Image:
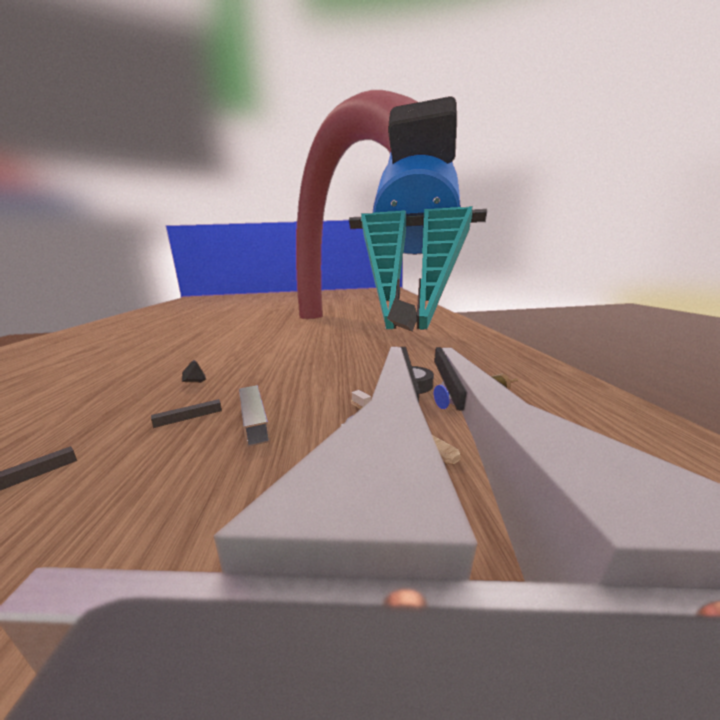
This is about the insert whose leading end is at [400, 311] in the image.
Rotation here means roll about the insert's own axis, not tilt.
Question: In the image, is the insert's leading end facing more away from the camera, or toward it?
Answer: Toward

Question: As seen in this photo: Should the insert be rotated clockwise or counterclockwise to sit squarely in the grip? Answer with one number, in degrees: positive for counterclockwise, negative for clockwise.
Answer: 19

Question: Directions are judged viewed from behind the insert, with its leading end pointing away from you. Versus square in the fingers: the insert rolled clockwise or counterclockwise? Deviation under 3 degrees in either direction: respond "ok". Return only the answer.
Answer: Counterclockwise

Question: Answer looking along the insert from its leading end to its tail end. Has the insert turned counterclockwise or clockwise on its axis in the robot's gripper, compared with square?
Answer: Clockwise

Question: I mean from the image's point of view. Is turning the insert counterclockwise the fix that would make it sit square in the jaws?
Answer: Yes
